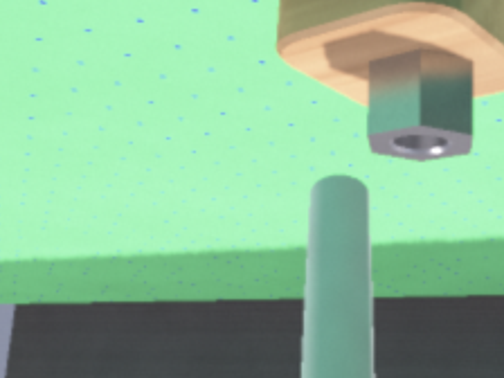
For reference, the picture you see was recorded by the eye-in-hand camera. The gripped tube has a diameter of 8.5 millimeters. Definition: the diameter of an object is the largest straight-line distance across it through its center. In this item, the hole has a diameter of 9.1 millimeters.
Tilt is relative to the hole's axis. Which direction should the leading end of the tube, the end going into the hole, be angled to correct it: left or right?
right
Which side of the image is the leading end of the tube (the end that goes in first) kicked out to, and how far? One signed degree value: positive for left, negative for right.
2.8°
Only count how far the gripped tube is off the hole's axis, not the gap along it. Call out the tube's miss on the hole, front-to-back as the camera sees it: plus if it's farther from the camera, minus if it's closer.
-18.5 mm
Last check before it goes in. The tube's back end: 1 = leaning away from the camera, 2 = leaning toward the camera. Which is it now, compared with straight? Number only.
2
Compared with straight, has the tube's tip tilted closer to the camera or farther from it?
Farther from the camera.
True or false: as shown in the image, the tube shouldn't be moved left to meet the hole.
True
